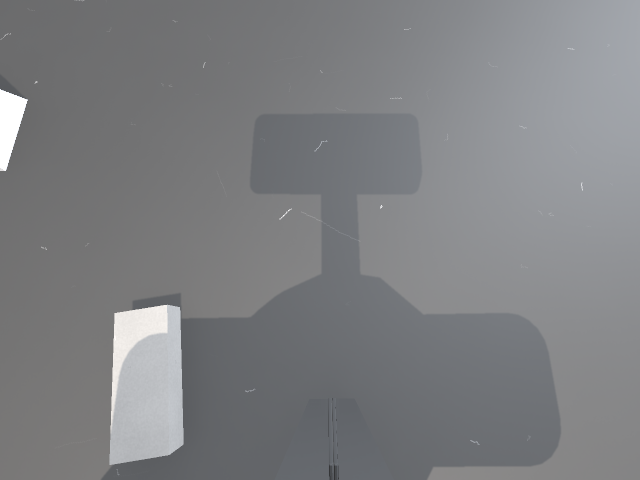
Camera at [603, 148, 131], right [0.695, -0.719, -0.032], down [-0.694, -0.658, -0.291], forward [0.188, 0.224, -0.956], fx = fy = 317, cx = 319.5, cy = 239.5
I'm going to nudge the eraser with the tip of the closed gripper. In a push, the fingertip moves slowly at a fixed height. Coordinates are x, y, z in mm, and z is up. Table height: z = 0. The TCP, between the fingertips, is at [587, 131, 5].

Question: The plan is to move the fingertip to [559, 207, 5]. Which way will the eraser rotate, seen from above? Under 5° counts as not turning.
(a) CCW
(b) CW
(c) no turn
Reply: a
